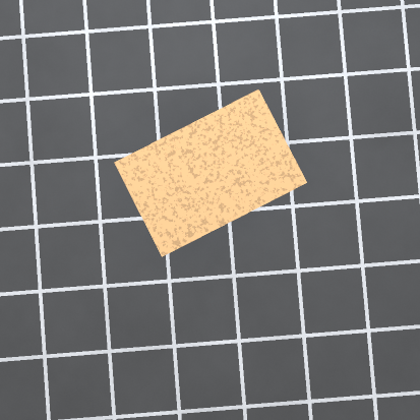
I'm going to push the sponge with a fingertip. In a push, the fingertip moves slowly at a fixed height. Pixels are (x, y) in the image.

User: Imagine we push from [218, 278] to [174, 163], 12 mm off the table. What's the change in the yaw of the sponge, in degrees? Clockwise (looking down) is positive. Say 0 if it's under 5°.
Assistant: 45

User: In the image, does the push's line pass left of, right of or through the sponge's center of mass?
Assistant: Left of it

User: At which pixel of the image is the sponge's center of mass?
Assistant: [210, 174]

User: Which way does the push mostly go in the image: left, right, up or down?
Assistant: up
